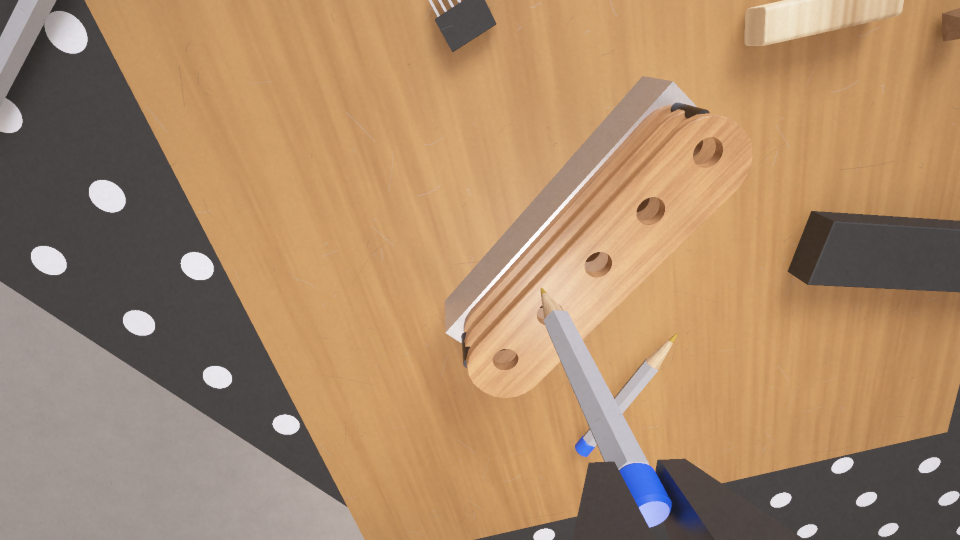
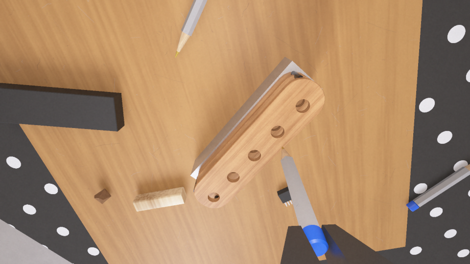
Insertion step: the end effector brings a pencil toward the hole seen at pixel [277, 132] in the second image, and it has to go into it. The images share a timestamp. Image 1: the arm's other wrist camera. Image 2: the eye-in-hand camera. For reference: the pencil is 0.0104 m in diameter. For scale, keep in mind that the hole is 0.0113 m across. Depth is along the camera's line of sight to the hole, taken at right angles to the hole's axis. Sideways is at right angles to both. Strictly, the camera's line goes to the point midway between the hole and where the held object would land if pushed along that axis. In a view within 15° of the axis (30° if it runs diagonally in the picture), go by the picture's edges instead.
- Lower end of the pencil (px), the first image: (541, 288)
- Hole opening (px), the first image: (550, 314)
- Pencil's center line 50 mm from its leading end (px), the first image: (578, 365)
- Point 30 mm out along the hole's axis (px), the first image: (567, 356)
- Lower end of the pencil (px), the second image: (282, 147)
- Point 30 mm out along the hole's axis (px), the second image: (284, 148)
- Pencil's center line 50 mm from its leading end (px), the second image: (294, 181)
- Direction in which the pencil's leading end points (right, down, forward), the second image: [0.04, -0.38, 0.92]
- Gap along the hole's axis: 2 mm
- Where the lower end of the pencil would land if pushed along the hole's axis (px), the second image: (282, 146)
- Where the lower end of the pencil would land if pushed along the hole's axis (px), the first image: (540, 286)
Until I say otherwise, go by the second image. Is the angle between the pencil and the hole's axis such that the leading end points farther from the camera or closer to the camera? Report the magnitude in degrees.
Farther, 1.9 deg
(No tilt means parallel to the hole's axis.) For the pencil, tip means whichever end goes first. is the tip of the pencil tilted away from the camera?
yes
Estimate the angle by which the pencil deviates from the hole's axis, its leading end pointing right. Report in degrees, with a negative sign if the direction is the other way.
1.7
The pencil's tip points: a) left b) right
b
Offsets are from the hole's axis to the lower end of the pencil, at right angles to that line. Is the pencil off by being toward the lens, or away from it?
Away from the lens, 14 mm.
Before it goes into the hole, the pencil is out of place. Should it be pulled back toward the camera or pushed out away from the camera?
Pulled back
